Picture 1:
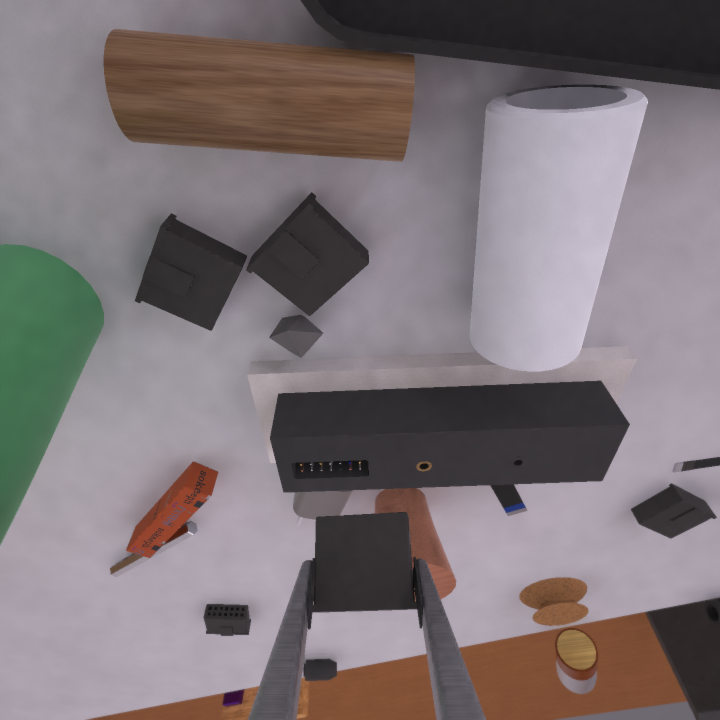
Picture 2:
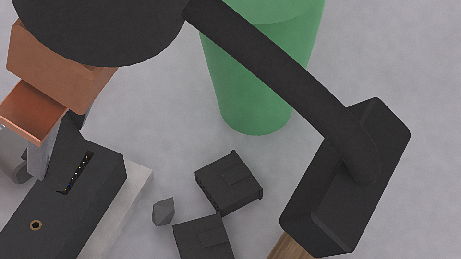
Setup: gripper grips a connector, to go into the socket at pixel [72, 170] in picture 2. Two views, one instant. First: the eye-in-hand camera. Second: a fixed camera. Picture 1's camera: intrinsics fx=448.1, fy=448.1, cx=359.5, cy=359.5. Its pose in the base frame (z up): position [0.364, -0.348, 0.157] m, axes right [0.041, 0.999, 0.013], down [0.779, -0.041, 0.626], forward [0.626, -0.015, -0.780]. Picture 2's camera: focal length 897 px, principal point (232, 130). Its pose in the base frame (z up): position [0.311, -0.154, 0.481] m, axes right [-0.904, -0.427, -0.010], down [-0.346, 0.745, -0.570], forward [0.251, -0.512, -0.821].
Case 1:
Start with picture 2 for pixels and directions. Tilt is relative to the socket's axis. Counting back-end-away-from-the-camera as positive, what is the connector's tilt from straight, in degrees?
15.2 degrees
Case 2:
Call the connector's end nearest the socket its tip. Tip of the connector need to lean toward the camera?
No
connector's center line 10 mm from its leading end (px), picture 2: (61, 156)
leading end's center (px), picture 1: (362, 517)
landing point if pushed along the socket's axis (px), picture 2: (78, 196)
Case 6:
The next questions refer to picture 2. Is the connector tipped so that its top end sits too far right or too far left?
left
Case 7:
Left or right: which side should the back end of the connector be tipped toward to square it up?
Right
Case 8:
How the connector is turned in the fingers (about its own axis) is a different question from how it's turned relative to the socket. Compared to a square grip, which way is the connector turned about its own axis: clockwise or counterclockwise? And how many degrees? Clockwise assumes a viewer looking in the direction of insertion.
7.4° counterclockwise
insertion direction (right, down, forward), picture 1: [-0.01, -0.63, 0.78]
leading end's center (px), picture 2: (69, 167)
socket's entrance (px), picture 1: (330, 469)
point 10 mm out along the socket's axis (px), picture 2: (69, 161)
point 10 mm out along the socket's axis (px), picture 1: (329, 489)
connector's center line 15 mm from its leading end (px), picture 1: (364, 562)
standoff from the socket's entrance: 31 mm
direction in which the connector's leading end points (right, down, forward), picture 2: [0.33, 0.66, 0.68]
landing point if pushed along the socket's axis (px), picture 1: (361, 450)
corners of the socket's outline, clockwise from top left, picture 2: (78, 146), (94, 153), (66, 195), (49, 188)
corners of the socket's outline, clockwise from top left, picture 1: (290, 462), (368, 460), (369, 476), (294, 479)
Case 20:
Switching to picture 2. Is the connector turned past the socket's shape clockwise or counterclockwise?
counterclockwise
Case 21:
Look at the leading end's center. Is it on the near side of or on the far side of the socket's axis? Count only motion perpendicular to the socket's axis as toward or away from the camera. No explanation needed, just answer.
near side
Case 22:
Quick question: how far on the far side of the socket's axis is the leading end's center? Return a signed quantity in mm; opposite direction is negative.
-18
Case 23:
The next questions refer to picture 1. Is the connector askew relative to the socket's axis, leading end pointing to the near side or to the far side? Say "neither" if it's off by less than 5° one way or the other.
near side
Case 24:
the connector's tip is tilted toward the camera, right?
yes
